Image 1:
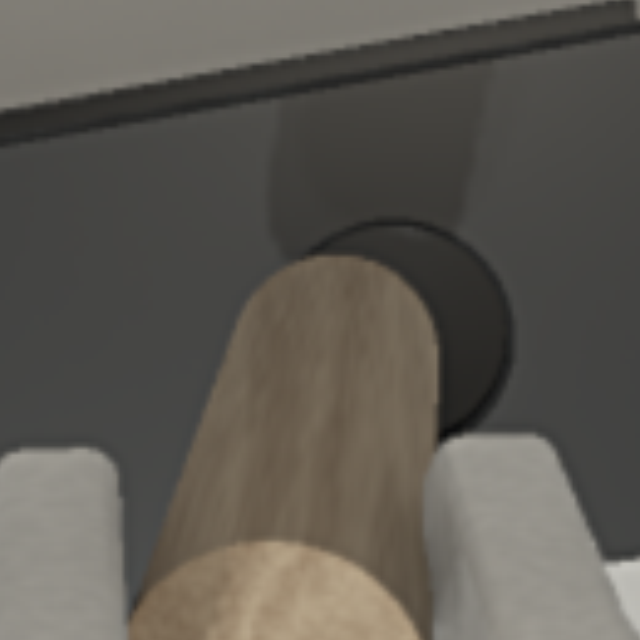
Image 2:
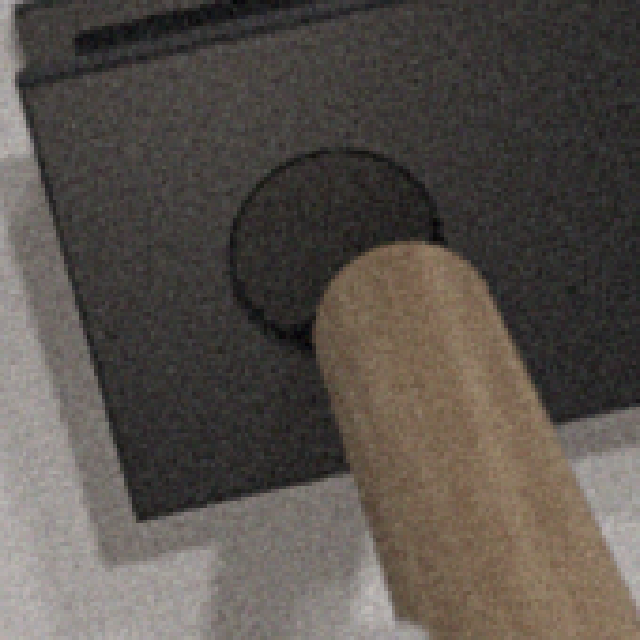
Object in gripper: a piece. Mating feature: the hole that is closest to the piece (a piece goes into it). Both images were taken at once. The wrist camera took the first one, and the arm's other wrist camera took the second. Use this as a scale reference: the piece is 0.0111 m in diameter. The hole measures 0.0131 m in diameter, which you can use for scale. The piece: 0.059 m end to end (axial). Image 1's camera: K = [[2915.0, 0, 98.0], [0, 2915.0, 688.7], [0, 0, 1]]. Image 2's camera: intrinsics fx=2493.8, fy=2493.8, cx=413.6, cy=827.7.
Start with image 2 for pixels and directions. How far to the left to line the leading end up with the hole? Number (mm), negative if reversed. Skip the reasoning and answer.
2.4
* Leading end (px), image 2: (405, 330)
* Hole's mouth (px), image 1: (391, 341)

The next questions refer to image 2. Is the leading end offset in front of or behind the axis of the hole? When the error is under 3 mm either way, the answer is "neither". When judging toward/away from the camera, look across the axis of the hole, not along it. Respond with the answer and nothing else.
neither

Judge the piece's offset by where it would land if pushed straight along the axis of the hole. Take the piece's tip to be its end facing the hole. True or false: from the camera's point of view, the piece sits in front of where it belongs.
False
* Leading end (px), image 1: (334, 357)
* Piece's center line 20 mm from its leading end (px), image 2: (457, 467)
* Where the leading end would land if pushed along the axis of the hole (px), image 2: (382, 271)
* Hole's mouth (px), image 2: (337, 257)
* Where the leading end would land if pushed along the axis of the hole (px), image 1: (341, 321)
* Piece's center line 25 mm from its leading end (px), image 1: (314, 465)
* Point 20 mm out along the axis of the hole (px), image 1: (383, 417)

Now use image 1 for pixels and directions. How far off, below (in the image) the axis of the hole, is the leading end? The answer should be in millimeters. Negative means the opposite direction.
-1.1

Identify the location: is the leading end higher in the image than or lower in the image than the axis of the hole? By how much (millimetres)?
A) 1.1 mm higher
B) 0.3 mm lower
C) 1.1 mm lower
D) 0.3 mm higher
A
